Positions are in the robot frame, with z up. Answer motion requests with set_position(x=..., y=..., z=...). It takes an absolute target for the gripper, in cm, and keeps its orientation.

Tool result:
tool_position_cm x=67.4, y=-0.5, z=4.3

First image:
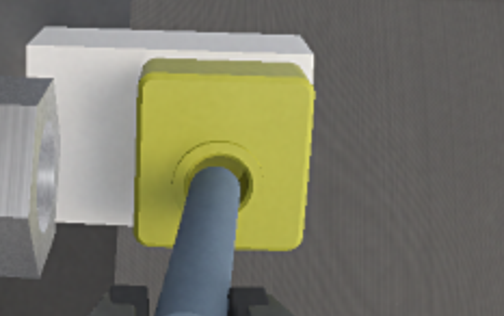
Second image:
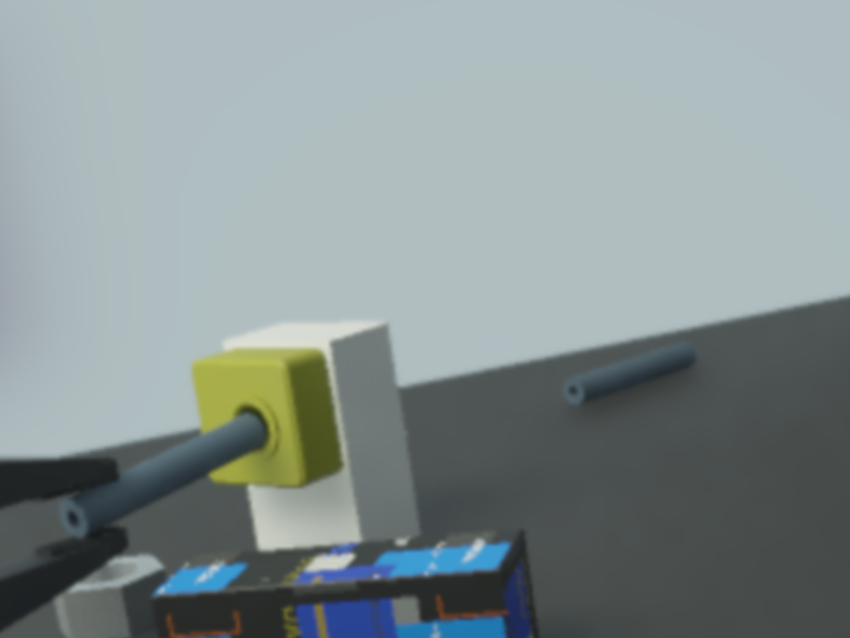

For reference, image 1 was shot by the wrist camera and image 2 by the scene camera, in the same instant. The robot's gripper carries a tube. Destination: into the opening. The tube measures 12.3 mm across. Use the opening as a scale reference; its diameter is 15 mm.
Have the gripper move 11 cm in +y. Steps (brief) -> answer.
Now at x=67.4, y=-0.5, z=4.3
Move by x=0.0, y=11.0, z=0.0
x: 67.4 + 0.0 = 67.4
y: -0.5 + 11.0 = 10.5
z: 4.3 + 0.0 = 4.3
=> set_position(x=67.4, y=10.5, z=4.3)
